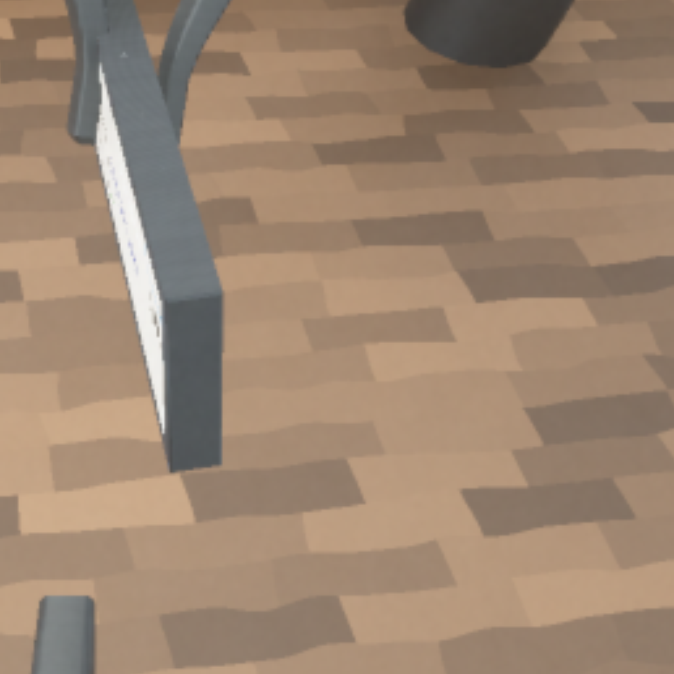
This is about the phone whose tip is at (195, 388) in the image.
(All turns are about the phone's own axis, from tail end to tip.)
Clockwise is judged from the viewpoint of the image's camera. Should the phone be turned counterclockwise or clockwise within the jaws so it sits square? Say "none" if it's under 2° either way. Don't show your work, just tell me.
clockwise
